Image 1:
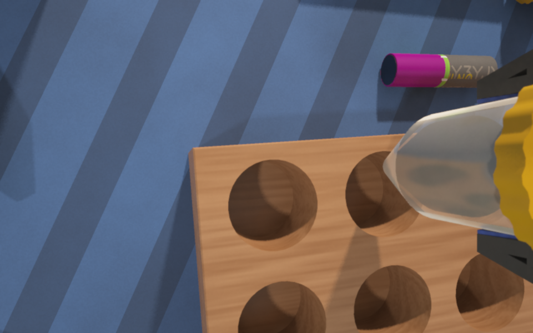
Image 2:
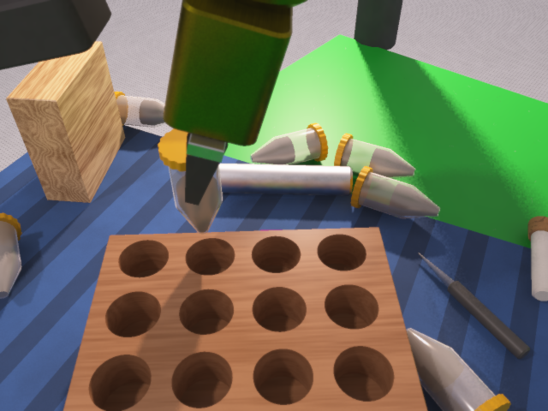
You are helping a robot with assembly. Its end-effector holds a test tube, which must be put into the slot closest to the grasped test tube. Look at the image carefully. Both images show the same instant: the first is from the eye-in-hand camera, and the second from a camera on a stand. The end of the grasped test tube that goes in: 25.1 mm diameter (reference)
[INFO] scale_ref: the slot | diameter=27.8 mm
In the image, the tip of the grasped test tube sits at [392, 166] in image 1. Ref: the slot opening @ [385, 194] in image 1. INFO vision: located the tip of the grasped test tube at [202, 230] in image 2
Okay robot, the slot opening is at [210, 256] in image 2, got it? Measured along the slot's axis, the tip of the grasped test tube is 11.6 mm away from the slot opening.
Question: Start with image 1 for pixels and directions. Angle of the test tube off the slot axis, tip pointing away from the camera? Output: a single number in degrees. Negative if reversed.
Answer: 0

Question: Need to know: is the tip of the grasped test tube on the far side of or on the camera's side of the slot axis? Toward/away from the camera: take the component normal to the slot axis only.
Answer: Camera's side

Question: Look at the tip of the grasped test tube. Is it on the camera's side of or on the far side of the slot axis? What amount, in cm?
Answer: Camera's side, 0.5 cm
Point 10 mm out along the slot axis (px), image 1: [402, 196]
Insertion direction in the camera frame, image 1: [-0.22, 0.00, 0.98]
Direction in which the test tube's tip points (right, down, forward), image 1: [-0.22, 0.00, 0.98]
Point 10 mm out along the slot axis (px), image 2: [208, 243]
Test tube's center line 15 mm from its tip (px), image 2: [200, 210]
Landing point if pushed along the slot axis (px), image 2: [204, 244]
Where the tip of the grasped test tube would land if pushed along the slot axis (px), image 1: [373, 166]
